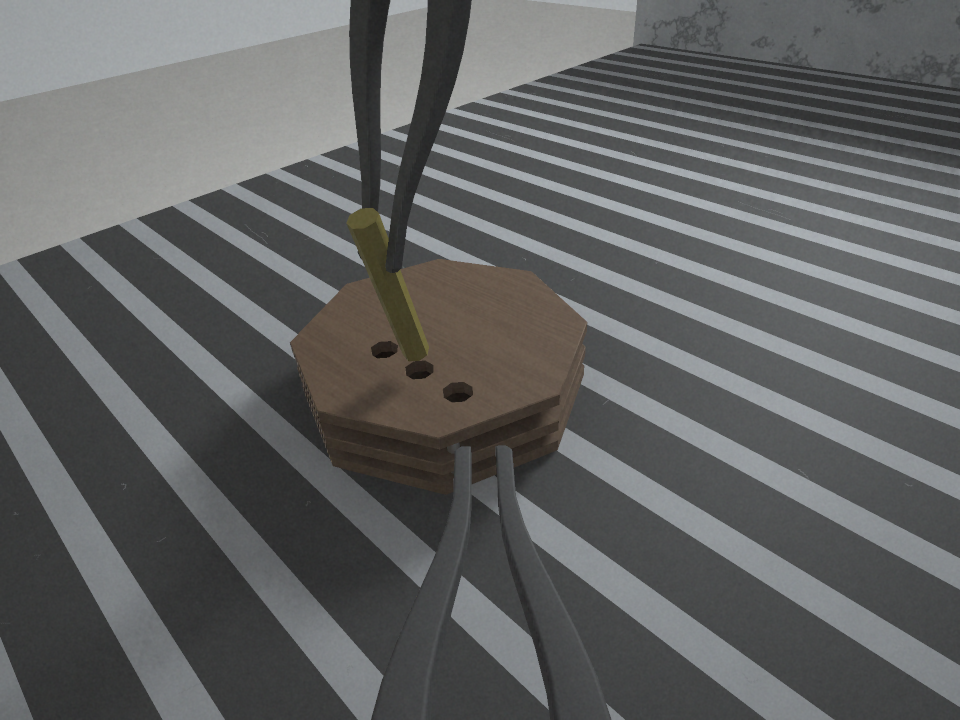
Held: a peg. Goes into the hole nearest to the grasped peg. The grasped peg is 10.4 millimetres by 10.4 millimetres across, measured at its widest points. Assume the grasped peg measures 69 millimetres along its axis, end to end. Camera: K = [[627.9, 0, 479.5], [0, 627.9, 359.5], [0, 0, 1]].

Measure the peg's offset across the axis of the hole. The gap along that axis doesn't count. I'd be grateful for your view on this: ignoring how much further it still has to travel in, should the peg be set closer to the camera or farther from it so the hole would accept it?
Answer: closer
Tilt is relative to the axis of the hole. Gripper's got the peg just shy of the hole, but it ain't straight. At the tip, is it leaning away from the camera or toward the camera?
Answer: Away
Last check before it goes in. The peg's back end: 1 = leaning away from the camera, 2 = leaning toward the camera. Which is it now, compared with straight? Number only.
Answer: 2
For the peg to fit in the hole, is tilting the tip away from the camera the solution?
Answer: No
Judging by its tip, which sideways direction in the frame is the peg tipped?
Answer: Right
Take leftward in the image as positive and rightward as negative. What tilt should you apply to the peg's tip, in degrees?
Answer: 9.4°
